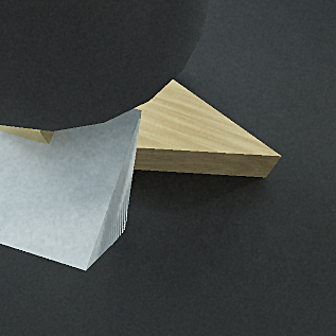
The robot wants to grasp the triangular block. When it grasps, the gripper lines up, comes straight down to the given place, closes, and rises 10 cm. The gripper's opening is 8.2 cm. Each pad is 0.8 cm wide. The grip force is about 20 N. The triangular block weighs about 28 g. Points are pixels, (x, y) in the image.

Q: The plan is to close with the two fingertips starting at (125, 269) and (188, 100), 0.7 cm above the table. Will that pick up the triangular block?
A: Yes
